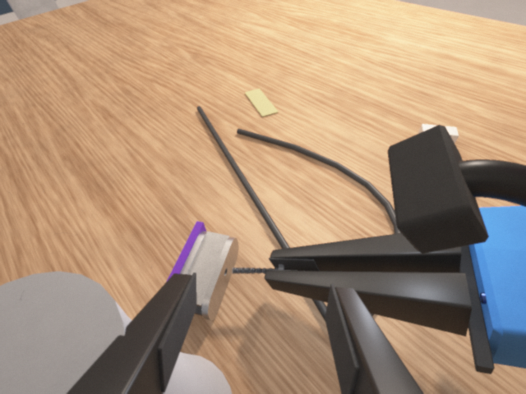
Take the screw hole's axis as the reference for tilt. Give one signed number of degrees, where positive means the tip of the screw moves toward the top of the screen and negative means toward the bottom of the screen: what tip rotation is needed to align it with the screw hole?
13
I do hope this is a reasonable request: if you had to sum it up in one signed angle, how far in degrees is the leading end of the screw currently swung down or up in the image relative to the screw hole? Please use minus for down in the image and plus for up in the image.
-13°
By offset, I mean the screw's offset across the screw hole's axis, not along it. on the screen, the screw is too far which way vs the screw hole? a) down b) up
b
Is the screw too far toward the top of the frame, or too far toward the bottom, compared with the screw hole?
Too far toward the top
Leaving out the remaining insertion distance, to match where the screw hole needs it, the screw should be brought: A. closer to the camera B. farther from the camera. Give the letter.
B
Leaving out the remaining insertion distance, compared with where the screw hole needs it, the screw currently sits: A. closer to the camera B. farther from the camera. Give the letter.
A
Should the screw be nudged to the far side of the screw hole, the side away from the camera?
Yes
